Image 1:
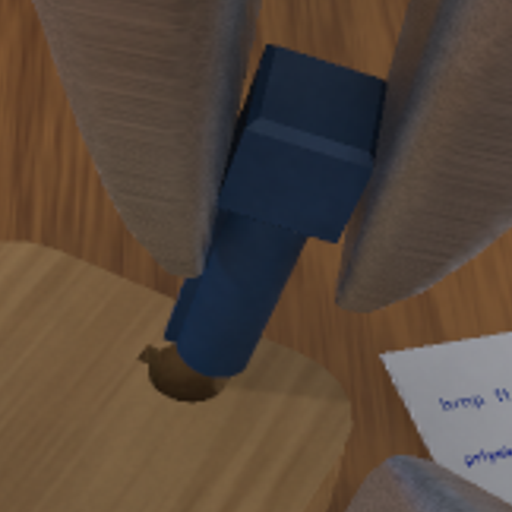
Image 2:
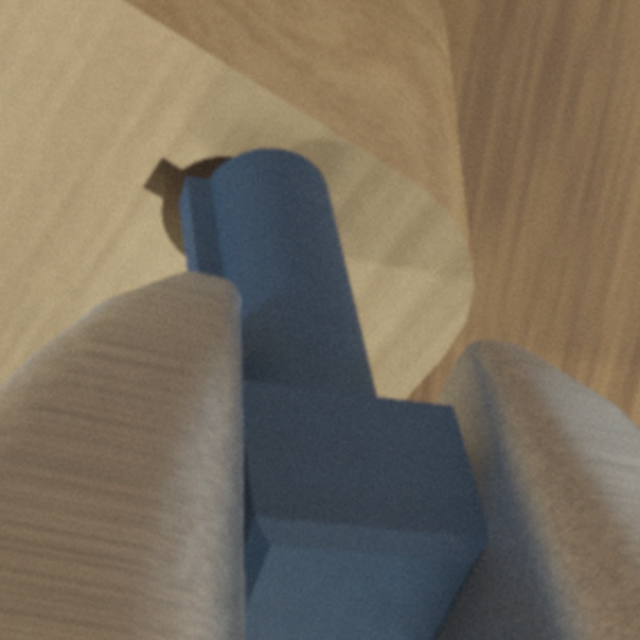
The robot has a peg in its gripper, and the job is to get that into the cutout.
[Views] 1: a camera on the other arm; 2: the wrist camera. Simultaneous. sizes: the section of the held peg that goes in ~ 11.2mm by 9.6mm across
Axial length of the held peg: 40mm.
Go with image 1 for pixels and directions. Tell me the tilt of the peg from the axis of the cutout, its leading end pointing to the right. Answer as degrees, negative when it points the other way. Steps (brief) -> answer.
Leading end at (213, 347)
30 mm back along its center line: (290, 169)
If it were straight, that would be at (244, 149)
The difference has a component of 48.3 px to the right
At about 9.39 px/mm, that's 48.3 / 9.39 = 5.1 mm
Its rear end leans asin(5.1 / 30) = 10° that way, so its leading end points to the left
Final answer: -10

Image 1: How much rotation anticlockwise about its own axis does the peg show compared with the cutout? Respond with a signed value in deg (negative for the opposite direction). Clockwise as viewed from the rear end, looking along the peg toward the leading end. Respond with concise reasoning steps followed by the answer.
Across its leading end, its midline runs from (170, 334) to (255, 360)
Matched to the cutout, that would run from (175, 324) to (251, 370)
So it's rolled about 18° anticlockwise
Final answer: 18

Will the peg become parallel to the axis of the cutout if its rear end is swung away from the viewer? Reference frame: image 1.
yes

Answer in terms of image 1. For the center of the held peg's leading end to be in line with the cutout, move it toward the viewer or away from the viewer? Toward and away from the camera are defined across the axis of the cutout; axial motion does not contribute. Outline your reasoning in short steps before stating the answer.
Image 1: leading end at (213, 347), cutout at (188, 372)
Image 2: leading end at (265, 203), cutout at (227, 215)
Let g be the gap along the axis, d the offset away from image 1's camera, and s the offset to the right in image 1
s ≈ 2.6 mm
In image 1 it looks 3.4 mm out along the axis: 0.69 g + 0.72 d - 0.01 s = 3.4
In image 2 it looks -1.3 mm out along the axis: 0.51 g - 0.86 d + 0.05 s = -1.3
Solving: g = 2.0 mm, d = 2.8 mm
Final answer: toward

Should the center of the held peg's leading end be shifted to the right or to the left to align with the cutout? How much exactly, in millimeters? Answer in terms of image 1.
2.6 mm left
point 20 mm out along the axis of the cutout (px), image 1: (206, 249)
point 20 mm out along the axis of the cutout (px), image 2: (206, 371)
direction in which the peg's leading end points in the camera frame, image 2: [-0.14, -0.73, 0.67]
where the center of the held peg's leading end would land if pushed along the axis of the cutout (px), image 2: (266, 190)
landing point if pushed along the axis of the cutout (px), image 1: (211, 358)

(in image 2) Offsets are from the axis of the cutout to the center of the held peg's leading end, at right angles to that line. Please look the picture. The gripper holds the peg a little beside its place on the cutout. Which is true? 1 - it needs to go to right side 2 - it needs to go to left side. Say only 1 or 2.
2
